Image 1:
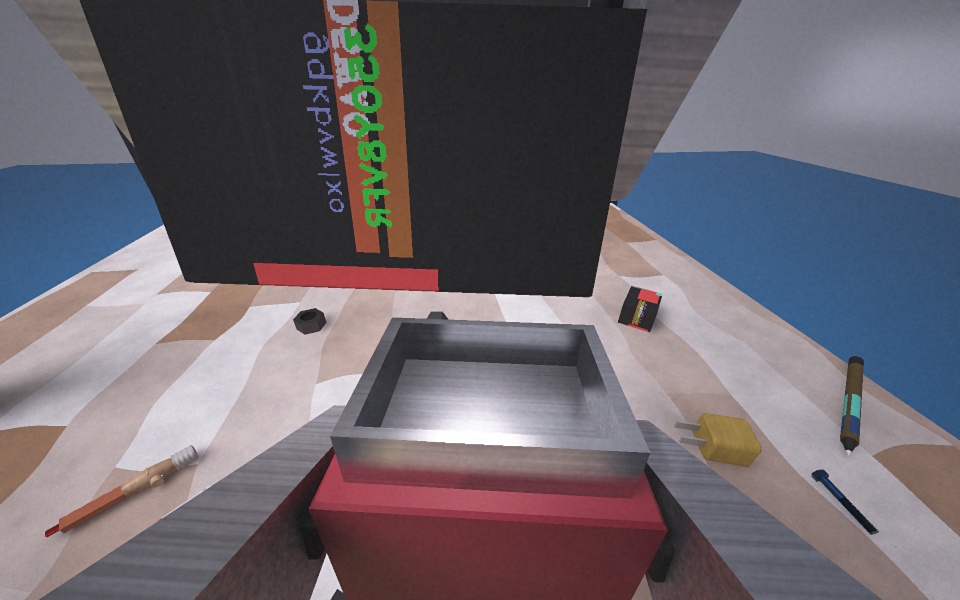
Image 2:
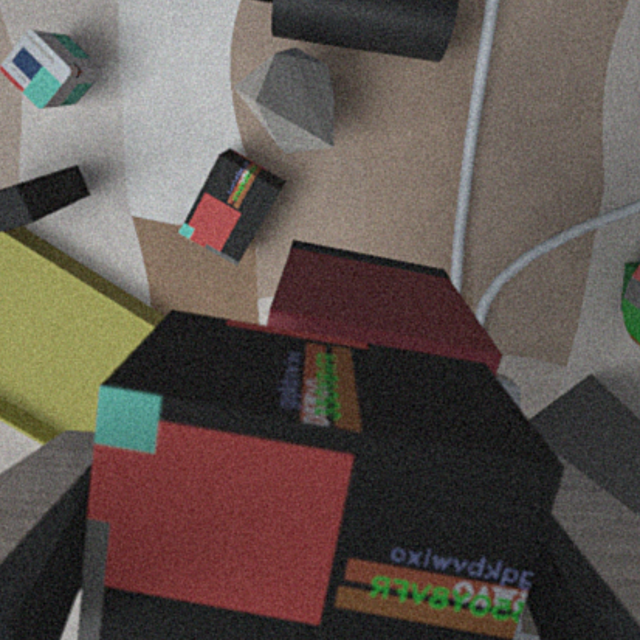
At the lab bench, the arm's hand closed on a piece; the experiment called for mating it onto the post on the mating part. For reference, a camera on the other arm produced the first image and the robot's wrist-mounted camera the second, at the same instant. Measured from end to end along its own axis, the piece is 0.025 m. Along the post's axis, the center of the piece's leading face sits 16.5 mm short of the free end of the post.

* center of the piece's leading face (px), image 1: [417, 246]
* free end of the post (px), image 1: [490, 368]
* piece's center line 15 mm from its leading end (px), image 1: [411, 139]
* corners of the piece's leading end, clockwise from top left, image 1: [186, 283], [321, 218], [545, 226], [591, 298]
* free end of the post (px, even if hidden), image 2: [369, 438]
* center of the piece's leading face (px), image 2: [308, 441]
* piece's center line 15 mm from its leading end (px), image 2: [304, 509]
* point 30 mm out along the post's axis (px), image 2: [383, 579]
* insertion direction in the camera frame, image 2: [0.08, -0.26, 0.96]
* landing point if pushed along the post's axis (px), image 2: [313, 385]
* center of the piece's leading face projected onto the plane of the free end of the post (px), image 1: [424, 335]

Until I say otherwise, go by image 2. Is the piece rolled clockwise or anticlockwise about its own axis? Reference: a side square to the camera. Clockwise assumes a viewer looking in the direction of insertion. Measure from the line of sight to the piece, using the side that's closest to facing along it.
clockwise

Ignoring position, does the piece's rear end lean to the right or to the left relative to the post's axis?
right

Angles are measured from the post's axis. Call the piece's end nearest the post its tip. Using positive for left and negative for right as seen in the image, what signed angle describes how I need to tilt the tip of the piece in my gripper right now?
-2°

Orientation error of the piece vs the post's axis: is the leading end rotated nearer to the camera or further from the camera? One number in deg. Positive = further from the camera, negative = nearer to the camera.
3

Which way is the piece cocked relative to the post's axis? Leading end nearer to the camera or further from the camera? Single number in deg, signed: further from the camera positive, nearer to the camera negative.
3

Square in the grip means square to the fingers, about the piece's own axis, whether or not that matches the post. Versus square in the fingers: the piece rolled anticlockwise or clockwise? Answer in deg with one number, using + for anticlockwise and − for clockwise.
-7

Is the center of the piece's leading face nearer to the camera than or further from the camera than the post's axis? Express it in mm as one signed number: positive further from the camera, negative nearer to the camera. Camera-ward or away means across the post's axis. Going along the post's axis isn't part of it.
-10.6

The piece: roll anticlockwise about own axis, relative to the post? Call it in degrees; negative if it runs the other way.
1
